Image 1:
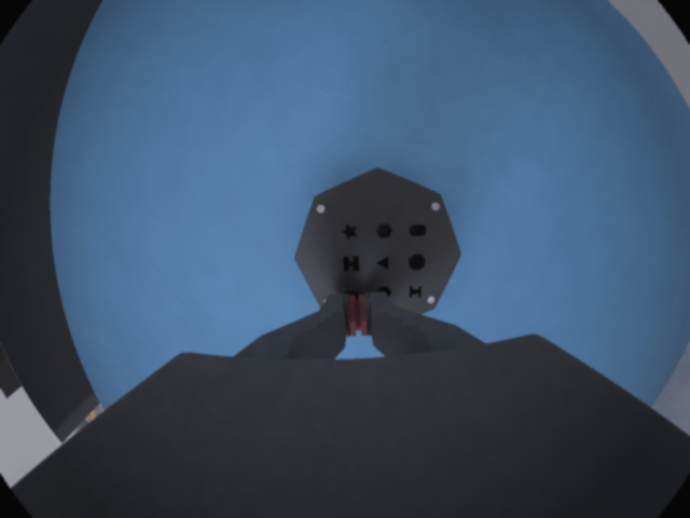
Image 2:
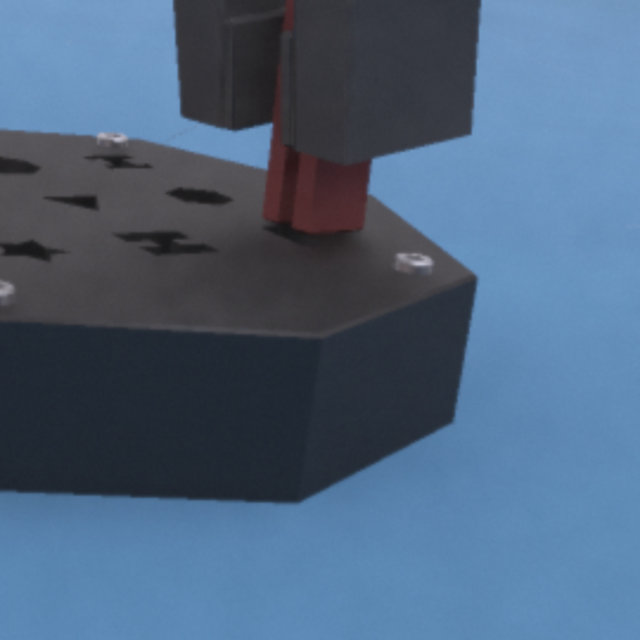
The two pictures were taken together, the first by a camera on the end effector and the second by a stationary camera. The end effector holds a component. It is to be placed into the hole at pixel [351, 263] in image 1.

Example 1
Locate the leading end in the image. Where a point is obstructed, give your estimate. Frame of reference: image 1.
[357, 301]
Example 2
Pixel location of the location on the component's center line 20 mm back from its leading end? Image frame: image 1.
[357, 316]
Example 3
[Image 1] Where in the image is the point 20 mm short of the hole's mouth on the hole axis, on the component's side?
[349, 274]
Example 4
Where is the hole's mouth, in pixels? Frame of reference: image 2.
[166, 242]
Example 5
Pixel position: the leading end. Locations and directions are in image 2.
[312, 225]
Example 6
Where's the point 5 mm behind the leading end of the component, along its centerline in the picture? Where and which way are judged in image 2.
[316, 187]
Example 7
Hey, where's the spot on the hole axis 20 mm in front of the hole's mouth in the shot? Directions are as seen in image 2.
[186, 80]
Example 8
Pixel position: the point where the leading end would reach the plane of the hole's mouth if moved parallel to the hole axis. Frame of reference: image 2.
[311, 227]
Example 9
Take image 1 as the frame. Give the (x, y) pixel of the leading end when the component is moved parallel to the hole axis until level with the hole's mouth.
[357, 301]
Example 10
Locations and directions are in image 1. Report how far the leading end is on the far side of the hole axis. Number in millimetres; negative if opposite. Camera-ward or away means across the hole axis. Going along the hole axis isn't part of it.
24.6
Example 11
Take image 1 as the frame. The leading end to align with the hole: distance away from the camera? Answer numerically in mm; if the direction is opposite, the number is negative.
-24.6
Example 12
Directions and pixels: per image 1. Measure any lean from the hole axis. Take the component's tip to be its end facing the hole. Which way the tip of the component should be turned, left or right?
It should be turned to the right.
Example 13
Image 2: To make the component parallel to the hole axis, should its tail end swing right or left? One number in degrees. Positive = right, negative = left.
1
